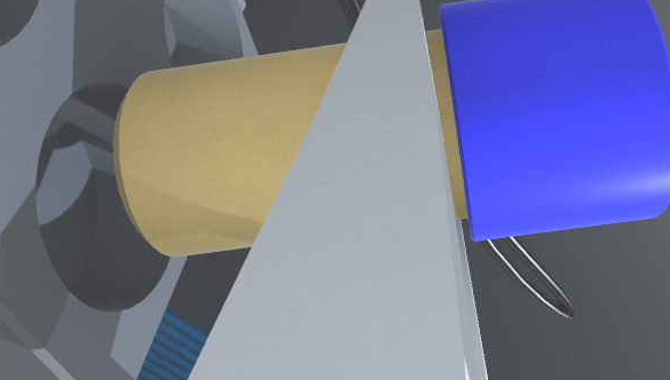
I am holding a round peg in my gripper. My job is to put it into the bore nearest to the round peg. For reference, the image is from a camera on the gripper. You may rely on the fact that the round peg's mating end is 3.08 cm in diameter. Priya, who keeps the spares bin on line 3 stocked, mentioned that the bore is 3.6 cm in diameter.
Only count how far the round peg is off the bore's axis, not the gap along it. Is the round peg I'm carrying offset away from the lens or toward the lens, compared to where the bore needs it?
It's offset away from the lens.
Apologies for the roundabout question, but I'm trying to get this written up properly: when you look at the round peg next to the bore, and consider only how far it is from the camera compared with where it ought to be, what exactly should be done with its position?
Move it closer to the camera
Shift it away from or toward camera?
Toward
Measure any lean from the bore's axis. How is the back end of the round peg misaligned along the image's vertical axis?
Tilted up
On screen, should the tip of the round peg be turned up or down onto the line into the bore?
up
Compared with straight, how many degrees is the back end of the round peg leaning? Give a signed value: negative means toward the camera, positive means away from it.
+4°
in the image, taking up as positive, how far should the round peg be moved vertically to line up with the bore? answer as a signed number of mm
-4.2 mm
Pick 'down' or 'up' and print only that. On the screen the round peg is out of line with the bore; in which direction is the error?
up
